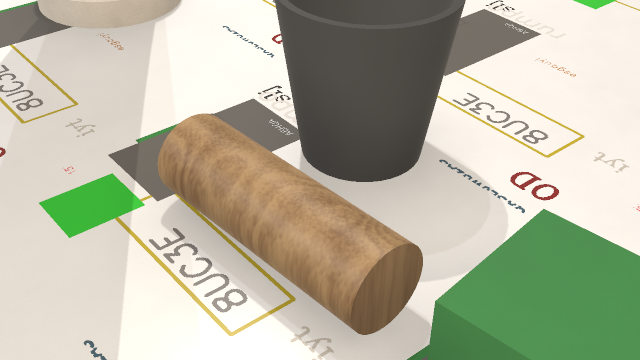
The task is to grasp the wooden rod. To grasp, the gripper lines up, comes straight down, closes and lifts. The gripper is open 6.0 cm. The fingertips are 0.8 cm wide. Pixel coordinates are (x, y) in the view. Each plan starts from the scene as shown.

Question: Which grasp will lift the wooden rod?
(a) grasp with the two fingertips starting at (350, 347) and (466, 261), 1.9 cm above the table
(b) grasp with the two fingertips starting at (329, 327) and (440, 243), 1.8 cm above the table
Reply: (b)
